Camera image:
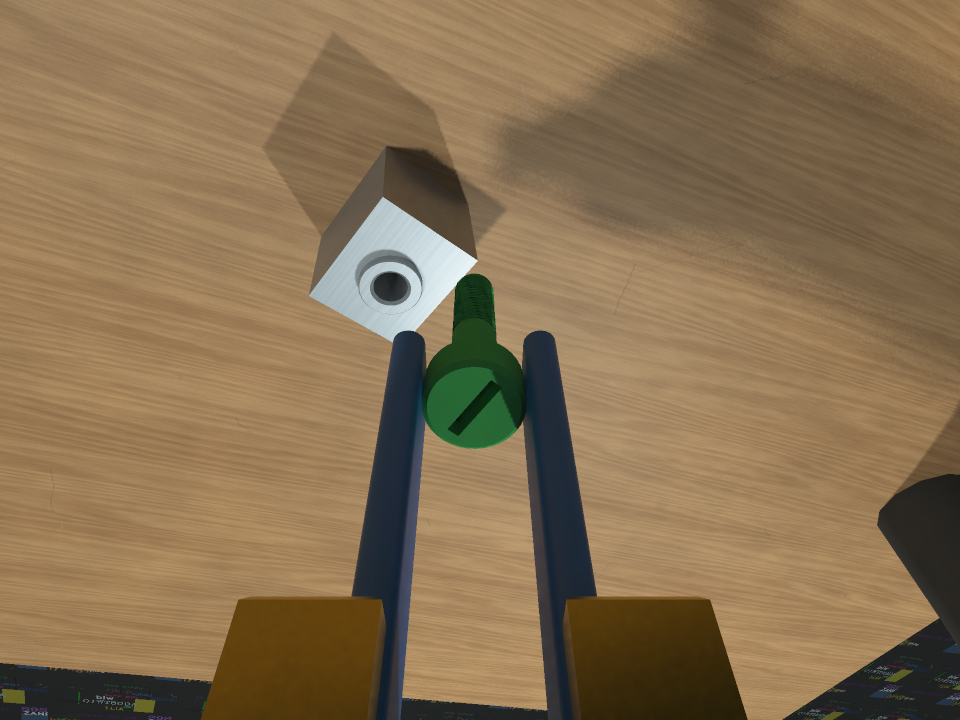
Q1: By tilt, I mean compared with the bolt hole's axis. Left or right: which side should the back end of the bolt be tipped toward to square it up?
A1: Right
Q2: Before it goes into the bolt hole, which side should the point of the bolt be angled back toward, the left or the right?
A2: It should be angled back toward the left.
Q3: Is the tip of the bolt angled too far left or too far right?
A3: Too far right
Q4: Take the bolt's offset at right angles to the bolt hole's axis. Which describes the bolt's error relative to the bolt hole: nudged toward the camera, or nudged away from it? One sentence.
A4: It's nudged toward the camera.
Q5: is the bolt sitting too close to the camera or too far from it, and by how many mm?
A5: too close to the camera, 27.2 mm
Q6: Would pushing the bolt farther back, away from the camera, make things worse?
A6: No
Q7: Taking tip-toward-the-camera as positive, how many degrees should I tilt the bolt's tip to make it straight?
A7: 11 degrees
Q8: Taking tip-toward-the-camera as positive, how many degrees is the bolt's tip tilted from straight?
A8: -11 degrees
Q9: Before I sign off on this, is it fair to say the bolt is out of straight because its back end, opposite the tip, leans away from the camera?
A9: No
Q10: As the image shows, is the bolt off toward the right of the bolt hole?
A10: Yes
